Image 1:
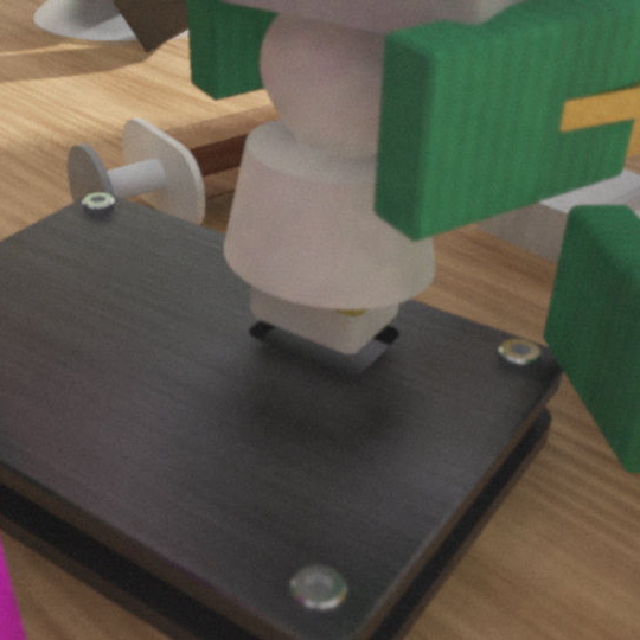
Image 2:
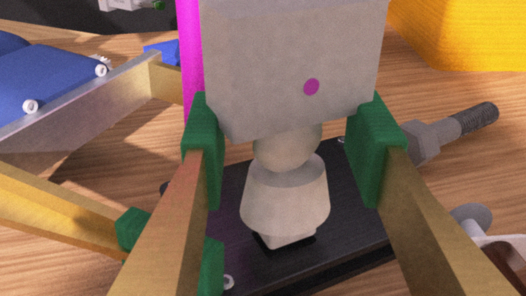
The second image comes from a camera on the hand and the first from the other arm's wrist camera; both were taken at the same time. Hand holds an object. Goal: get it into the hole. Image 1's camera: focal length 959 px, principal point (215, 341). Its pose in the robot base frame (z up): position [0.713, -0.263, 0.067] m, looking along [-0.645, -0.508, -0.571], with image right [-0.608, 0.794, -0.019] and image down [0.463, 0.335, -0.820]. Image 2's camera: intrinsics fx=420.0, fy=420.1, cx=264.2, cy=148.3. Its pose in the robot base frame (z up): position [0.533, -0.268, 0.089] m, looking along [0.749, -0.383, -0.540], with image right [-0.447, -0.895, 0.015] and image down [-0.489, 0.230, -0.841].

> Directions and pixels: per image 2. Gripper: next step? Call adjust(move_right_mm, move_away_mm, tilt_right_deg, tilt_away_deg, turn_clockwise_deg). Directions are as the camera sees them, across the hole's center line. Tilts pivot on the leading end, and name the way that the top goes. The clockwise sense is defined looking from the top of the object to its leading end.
adjust(-0.1, -0.1, 0, 0, 0)

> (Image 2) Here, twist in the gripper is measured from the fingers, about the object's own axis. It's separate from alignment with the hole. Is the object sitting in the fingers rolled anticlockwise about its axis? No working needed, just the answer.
yes

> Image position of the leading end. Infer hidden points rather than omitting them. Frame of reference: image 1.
(323, 315)

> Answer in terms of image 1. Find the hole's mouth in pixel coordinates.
(323, 332)

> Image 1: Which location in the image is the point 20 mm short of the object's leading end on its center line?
(331, 181)

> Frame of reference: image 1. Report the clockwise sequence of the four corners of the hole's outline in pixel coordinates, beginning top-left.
(242, 333), (296, 291), (404, 331), (354, 378)

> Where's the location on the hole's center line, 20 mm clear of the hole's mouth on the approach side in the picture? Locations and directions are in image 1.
(331, 201)

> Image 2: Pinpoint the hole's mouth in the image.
(283, 236)

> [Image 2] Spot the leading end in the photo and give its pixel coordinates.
(284, 229)

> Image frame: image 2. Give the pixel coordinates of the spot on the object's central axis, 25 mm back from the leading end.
(287, 165)

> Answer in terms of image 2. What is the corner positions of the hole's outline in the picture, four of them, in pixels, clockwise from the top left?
(249, 231), (297, 215), (318, 241), (268, 260)

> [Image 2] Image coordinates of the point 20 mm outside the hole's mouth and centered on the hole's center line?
(286, 187)

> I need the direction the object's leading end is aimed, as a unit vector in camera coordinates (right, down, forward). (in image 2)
[-0.01, 0.84, 0.54]

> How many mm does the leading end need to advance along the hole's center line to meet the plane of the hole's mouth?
2.8 mm

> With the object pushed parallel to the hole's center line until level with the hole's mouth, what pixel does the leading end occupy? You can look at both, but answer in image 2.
(284, 236)

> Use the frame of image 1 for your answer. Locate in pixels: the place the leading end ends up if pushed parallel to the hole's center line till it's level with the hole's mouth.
(322, 332)
